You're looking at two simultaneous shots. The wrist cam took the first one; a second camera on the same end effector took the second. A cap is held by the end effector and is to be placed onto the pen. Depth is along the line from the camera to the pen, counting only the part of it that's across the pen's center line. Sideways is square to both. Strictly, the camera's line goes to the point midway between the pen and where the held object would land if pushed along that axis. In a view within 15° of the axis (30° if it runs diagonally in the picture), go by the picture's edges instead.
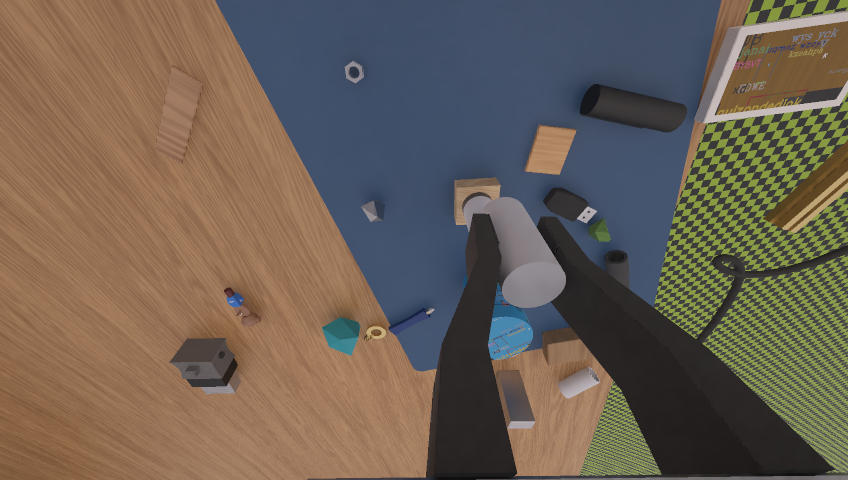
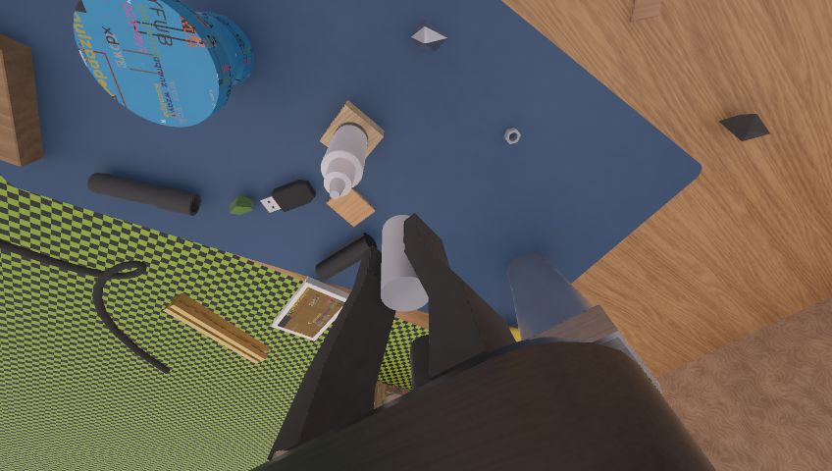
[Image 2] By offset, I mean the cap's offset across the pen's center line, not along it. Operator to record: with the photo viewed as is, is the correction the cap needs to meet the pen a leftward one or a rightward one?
Leftward

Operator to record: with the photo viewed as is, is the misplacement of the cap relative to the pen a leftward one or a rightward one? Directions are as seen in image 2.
Rightward

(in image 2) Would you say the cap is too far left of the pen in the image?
No

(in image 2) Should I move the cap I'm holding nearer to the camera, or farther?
I should move it nearer.

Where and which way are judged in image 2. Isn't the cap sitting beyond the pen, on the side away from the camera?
Yes

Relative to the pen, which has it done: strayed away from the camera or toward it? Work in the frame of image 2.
away
